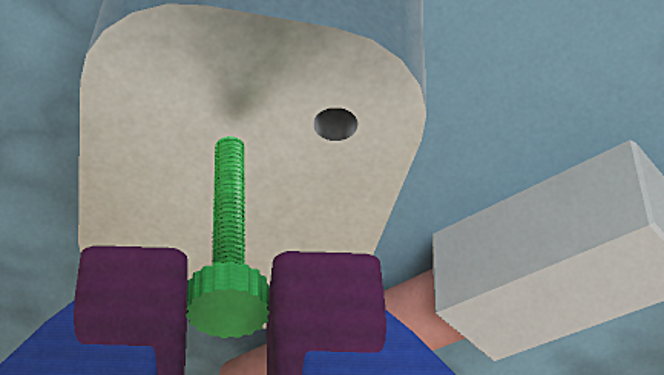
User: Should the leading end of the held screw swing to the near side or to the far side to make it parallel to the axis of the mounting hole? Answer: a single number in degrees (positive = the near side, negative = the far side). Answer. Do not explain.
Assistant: 0.3

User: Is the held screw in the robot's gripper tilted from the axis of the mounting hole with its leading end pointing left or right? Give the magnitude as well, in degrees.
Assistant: Left, 5.6 deg

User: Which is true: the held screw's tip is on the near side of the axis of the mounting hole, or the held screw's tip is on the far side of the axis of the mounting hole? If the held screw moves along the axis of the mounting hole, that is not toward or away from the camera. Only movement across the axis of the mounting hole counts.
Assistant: Far side

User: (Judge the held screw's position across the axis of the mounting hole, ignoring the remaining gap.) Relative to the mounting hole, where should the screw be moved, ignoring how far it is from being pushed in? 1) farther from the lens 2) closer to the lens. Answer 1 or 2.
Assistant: 2
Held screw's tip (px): [229, 146]
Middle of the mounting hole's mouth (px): [335, 124]
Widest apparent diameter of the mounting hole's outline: 45 px
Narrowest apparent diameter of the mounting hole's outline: 33 px
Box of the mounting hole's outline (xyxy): [313, 107, 357, 140]
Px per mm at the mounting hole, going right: 10.2
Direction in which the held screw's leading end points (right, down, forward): [0.03, -0.79, 0.61]
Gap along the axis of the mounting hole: 3.0 mm
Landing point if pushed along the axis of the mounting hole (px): [233, 126]
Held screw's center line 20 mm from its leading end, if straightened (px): [205, 307]
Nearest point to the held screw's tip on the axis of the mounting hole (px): [334, 145]
